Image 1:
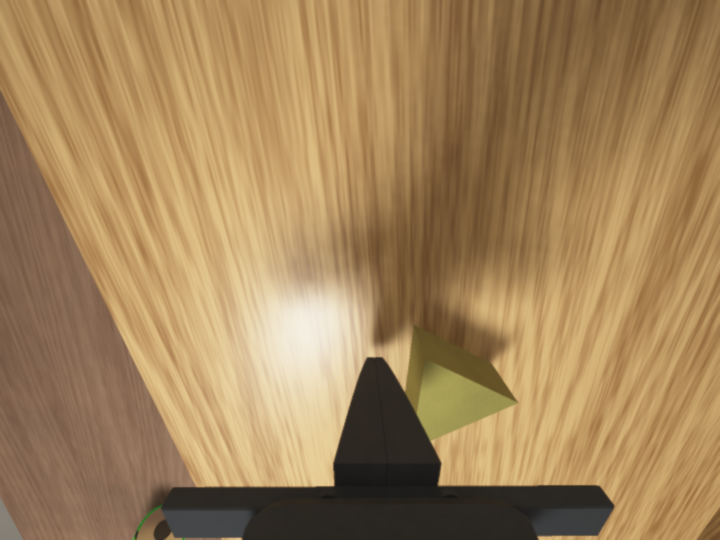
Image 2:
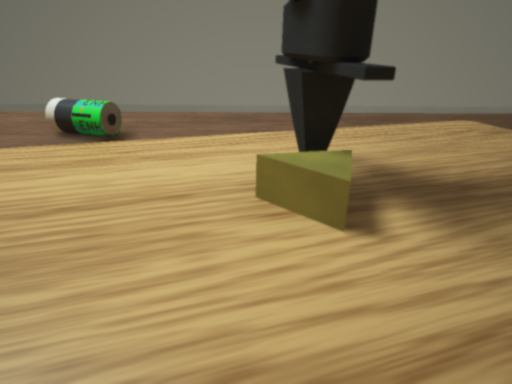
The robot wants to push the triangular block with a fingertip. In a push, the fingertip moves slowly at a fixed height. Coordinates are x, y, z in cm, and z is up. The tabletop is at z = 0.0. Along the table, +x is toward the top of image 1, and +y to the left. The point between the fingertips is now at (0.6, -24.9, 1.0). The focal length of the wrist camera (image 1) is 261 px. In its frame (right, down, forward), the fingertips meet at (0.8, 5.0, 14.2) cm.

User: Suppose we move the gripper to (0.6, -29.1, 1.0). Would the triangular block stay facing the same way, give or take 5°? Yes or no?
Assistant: No
